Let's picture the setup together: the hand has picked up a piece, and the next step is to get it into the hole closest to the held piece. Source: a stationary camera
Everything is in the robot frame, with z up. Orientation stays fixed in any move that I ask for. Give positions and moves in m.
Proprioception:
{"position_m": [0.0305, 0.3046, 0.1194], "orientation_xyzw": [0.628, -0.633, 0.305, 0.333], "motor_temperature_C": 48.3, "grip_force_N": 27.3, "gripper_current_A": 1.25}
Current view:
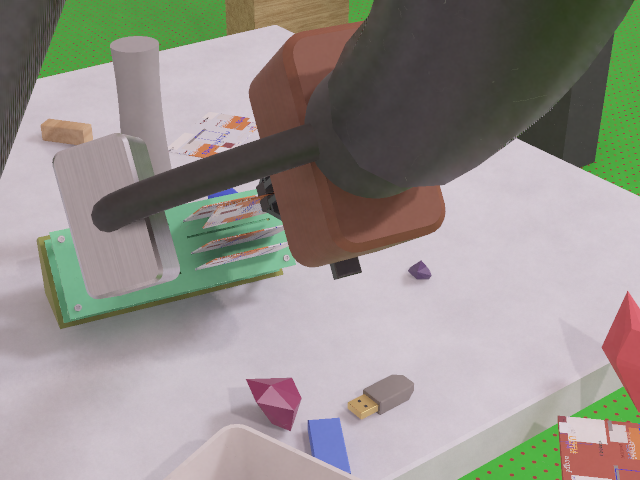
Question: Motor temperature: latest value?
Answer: 48.3 C
